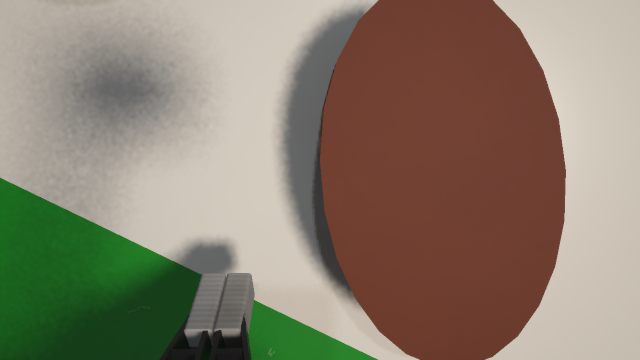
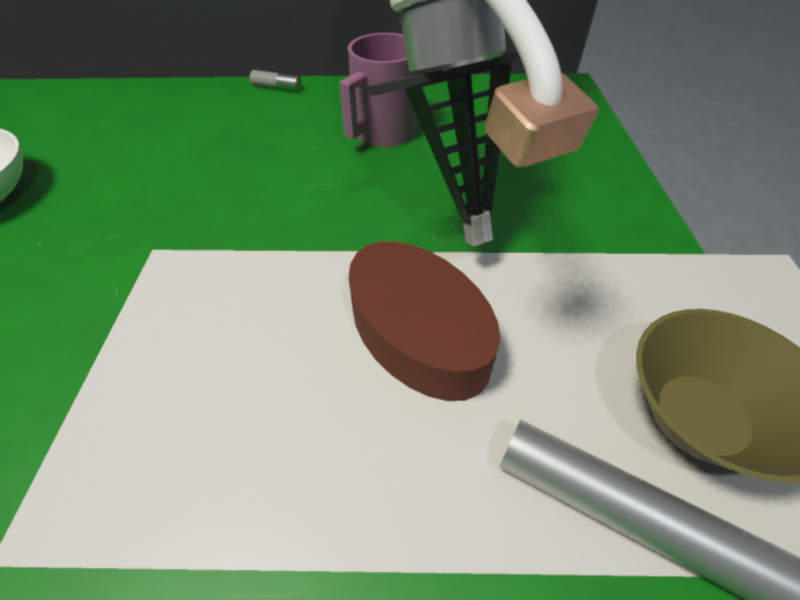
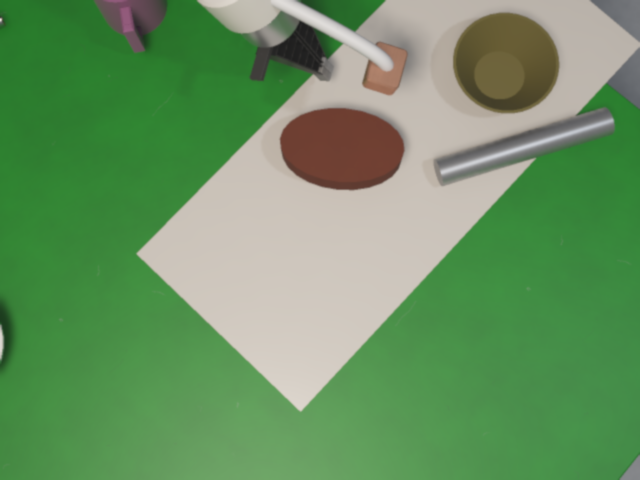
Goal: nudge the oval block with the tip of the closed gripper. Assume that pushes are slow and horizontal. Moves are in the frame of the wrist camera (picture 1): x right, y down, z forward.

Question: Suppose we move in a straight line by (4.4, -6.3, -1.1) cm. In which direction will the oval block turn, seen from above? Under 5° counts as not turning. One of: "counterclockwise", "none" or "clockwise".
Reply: clockwise
